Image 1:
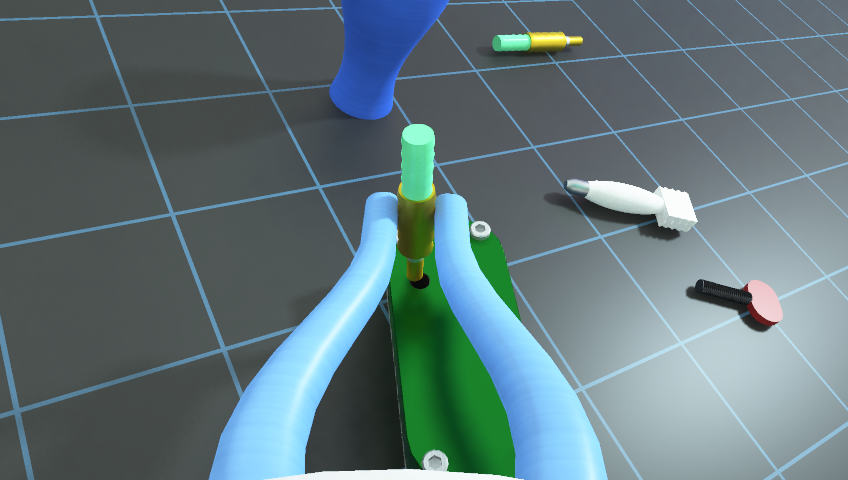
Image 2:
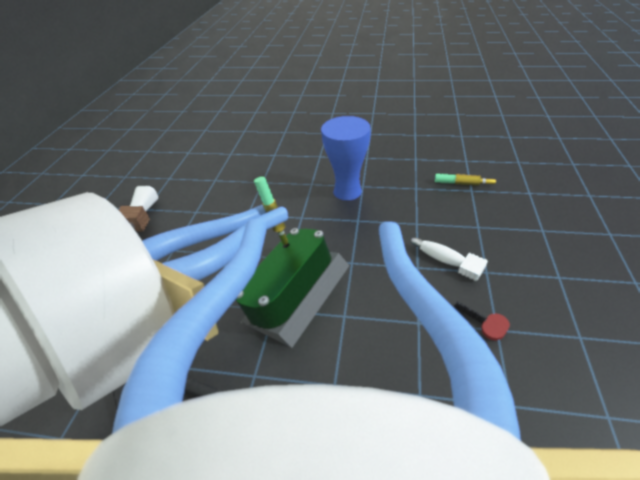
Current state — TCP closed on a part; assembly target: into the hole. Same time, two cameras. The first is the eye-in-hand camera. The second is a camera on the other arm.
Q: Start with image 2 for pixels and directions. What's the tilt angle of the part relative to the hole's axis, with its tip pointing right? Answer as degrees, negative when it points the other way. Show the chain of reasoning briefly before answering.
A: Tip at [285, 243]
30 mm back along its center line: [269, 204]
If it were straight, that would be at [268, 205]
The difference has a component of 1.8 px right
At about 1.61 px/mm, that's 1.8 / 1.61 = 1.1 mm
Its tail end leans asin(1.1 / 30) = 2° that way, so its tip points left
So: -2

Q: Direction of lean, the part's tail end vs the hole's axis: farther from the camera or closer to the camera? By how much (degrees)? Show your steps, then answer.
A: Tip at [285, 243]
30 mm back along its center line: [269, 204]
If it were straight, that would be at [268, 205]
The difference has a component of 0.5 px farther from the camera
At about 0.71 px/mm, that's 0.5 / 0.71 = 0.7 mm
Its tail end leans asin(0.7 / 30) = 1° that way, so its tip points closer to the camera
So: 1° farther

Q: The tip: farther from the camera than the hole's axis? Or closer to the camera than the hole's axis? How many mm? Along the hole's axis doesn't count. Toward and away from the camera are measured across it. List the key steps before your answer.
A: Image 2: tip at [285, 243], hole at [286, 245]
Image 1: tip at [414, 275], hole at [419, 280]
Let g be the gap along the axis, d the offset away from image 2's camera, and s the offset to the right in image 2
s ≈ 0.1 mm
In image 2 it looks 1.9 mm out along the axis: 0.84 g + 0.54 d = 1.9
In image 1 it looks -1.4 mm across the axis (right is positive): -0.86 d + 0.52 s = -1.4
Solving: g = 1.2 mm, d = 1.7 mm
So: 1.7 mm farther

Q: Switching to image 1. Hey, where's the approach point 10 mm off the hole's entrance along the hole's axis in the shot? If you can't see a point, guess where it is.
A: [420, 258]

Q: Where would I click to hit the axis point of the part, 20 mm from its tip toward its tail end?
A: [415, 224]

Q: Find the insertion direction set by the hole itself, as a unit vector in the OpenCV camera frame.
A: [-0.02, 0.60, 0.80]

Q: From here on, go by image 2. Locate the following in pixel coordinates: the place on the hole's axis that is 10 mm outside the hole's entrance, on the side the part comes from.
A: [280, 233]

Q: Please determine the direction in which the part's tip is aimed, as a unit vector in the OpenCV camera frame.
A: [0.27, 0.79, 0.55]

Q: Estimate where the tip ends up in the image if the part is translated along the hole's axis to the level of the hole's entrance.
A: [285, 244]

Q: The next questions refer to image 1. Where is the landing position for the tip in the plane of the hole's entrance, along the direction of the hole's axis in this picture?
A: [414, 277]
